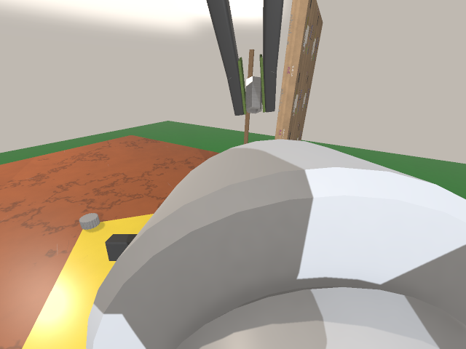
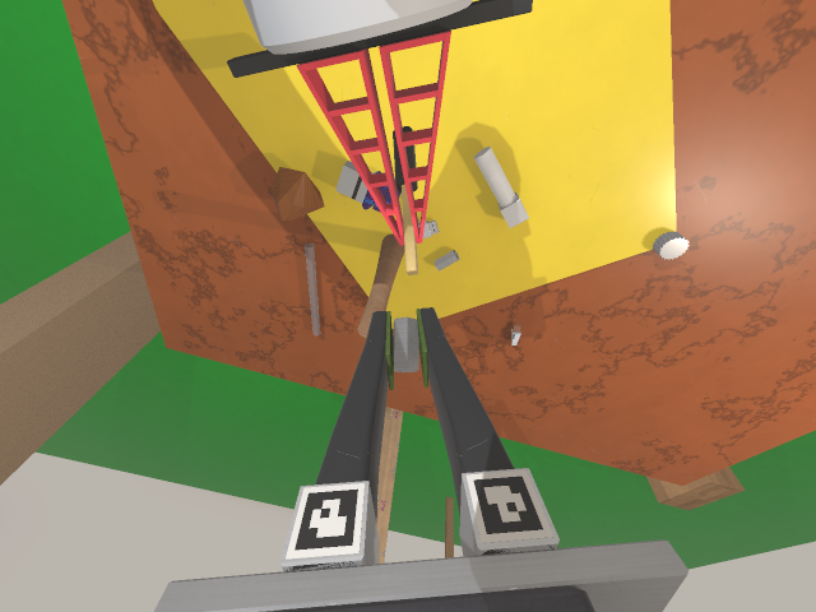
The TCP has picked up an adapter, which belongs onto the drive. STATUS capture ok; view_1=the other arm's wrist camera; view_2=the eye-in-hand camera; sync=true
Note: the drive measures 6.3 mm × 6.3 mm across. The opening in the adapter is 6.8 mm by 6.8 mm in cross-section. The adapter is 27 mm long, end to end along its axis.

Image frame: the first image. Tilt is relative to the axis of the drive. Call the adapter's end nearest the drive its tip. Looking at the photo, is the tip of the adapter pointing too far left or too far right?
It's pointing too far left.
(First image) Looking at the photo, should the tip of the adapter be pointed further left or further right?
It should be pointed further right.
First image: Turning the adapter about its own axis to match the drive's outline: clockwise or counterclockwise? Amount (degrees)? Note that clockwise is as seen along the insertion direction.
Unclear from this view: probably between 15 degrees clockwise and 14 degrees counterclockwise. I'd look again from closer, or from another side.
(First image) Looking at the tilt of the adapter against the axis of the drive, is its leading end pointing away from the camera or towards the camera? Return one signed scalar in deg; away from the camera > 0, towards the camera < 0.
4
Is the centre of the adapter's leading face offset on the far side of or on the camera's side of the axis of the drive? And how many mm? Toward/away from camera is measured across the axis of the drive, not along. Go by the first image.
Camera's side, 3.0 mm
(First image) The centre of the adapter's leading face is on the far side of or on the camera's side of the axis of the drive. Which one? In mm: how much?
Camera's side, 3.0 mm
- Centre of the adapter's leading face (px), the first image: (253,110)
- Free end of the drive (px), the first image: (248,144)
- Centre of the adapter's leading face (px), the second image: (405,321)
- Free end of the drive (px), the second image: (412,273)
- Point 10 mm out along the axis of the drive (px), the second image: (413,289)
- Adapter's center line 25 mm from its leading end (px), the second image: (405,366)
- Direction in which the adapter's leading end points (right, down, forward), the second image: [0.00, -0.93, 0.36]
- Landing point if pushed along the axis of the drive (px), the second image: (403,271)
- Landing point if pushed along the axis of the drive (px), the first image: (254,143)
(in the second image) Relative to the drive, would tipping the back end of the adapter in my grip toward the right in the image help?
Yes
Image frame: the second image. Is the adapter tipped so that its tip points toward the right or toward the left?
Its tip points toward the right.
